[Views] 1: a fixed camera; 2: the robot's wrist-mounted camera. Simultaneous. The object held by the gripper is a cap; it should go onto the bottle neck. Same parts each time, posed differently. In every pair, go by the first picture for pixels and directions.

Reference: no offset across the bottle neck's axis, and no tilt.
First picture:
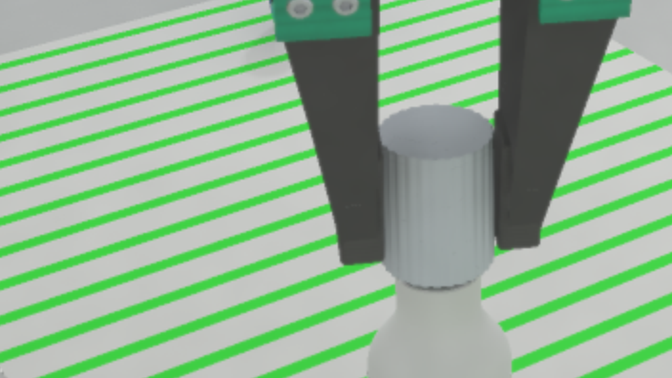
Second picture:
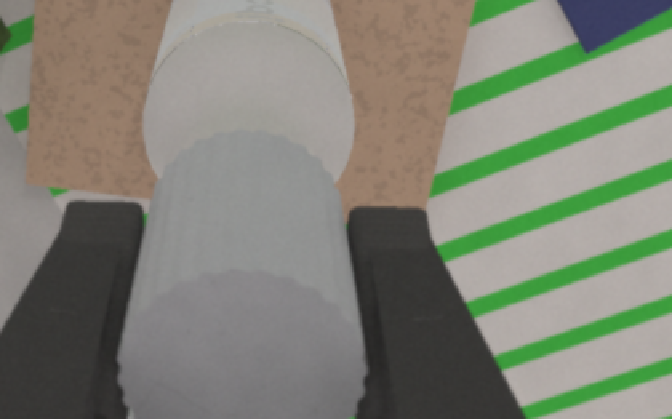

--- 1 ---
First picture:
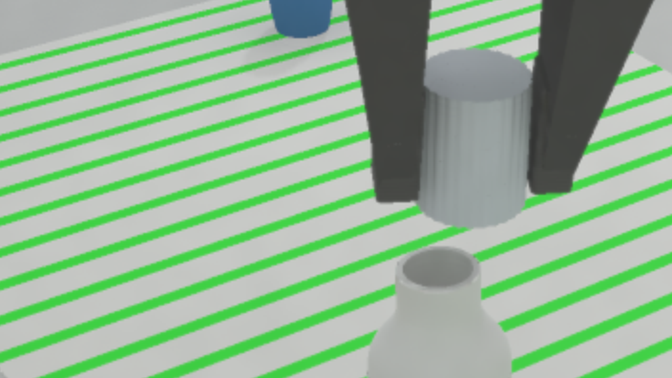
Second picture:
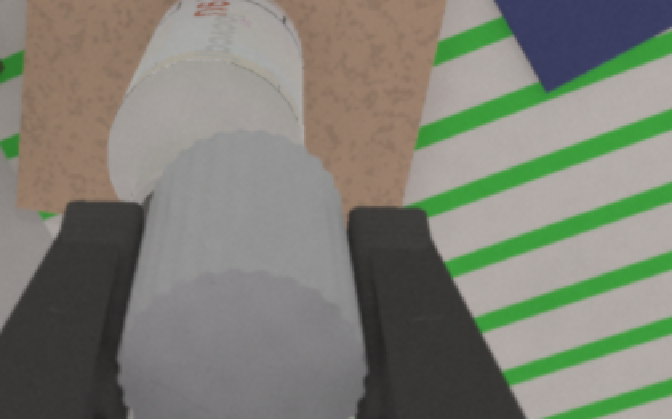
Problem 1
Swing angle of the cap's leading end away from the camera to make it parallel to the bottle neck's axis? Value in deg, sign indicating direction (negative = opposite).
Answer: -1
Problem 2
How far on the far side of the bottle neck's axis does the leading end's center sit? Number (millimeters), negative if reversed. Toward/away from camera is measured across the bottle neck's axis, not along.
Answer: +9.5
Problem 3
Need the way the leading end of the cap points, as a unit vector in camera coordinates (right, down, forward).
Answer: [-0.07, 0.88, 0.47]
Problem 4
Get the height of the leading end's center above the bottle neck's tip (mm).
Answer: 11.7 mm
